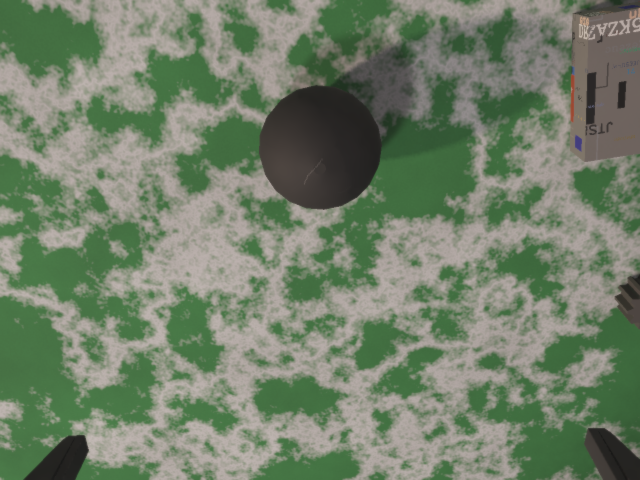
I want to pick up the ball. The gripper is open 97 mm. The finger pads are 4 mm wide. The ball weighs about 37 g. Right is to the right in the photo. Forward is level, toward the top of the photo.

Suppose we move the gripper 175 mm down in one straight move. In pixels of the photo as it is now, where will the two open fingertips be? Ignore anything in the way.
(225, 160) and (433, 156)

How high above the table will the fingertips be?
-9 mm

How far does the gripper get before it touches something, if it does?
About 166 mm
